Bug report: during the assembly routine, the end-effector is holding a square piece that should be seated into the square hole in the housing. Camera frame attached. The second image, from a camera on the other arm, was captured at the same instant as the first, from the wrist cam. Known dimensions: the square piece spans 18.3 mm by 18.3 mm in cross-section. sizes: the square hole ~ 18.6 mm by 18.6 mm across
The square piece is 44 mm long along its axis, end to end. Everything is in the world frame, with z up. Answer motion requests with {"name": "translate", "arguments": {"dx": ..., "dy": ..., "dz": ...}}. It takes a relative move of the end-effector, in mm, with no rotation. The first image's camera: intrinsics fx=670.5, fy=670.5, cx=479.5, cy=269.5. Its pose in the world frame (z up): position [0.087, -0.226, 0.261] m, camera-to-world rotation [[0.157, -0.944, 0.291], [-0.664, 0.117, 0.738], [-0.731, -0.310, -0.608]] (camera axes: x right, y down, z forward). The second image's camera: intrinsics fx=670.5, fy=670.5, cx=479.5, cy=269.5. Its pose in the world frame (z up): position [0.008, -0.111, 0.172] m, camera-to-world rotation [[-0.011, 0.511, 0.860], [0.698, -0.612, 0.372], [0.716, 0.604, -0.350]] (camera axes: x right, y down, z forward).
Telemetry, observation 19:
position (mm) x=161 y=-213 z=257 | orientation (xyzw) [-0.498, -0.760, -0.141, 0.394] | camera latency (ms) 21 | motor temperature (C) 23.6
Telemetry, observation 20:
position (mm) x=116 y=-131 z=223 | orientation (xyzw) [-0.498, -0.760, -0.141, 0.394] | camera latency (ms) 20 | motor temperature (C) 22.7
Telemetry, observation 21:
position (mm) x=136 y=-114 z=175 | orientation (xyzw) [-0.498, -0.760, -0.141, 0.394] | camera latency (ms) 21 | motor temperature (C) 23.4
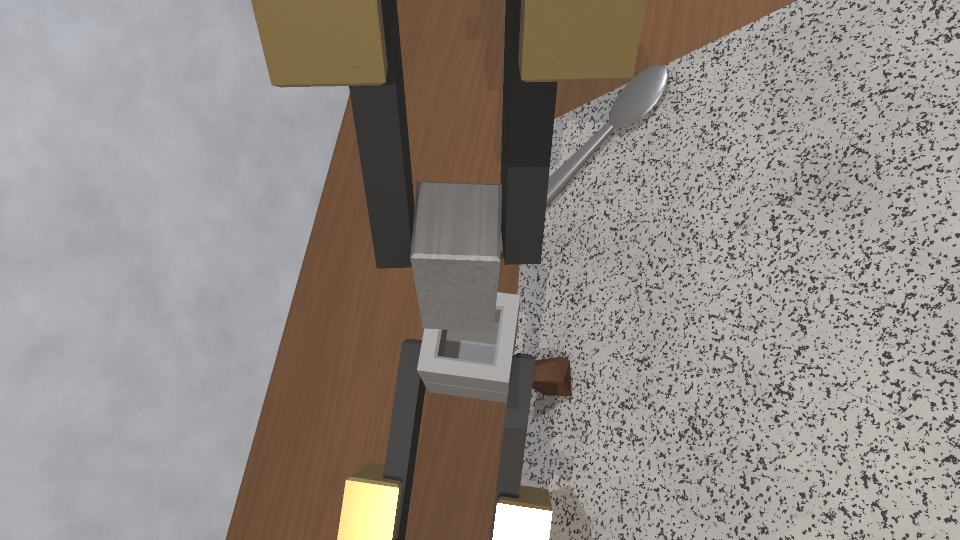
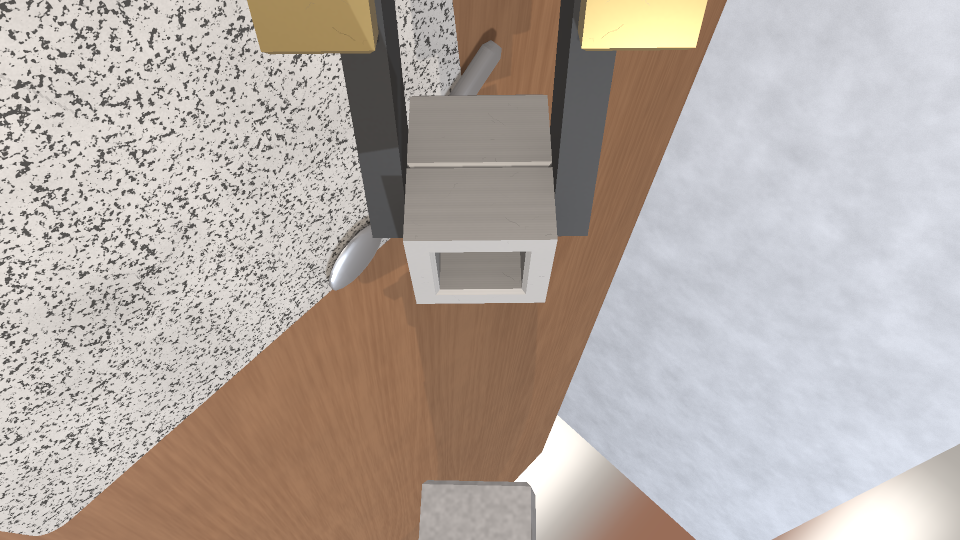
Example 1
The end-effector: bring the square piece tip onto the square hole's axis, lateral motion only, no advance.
{"name": "translate", "arguments": {"dx": 4, "dy": 0, "dz": 0}}

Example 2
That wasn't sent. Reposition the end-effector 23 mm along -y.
{"name": "translate", "arguments": {"dx": 0, "dy": -23, "dz": 0}}

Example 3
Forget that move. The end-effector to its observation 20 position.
{"name": "translate", "arguments": {"dx": -20, "dy": -17, "dz": 48}}
